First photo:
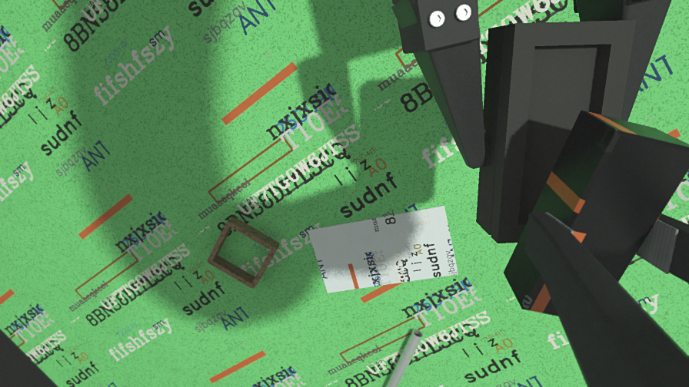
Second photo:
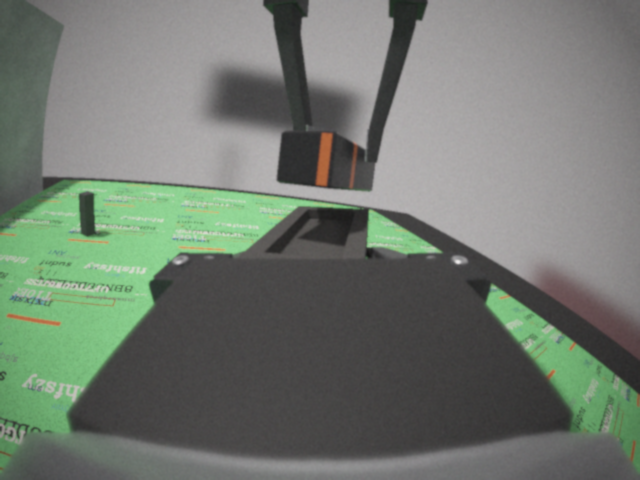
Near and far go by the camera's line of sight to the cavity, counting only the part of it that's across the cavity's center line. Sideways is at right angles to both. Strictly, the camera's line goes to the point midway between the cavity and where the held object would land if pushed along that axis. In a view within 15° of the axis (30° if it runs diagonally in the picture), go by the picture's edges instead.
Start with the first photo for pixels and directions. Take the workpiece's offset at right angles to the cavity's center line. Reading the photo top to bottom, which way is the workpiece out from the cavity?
Toward the bottom
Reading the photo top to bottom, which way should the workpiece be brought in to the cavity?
Toward the top
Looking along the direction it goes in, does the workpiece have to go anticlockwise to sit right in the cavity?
Yes
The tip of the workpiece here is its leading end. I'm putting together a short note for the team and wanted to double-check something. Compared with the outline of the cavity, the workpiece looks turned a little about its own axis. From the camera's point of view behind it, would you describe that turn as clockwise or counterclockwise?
Clockwise
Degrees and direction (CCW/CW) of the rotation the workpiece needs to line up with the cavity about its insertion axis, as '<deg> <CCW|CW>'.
14 CCW
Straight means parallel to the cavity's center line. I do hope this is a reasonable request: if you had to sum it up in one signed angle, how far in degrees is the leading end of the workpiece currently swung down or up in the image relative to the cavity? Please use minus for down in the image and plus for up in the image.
+10°
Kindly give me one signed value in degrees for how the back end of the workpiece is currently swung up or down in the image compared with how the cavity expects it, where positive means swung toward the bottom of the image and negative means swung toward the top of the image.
+10°
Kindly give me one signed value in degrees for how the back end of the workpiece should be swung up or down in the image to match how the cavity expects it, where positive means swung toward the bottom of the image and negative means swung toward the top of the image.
-10°
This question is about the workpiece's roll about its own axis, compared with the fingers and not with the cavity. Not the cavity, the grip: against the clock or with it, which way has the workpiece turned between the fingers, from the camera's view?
with
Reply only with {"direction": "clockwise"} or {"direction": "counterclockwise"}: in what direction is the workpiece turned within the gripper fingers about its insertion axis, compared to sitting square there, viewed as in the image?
{"direction": "clockwise"}
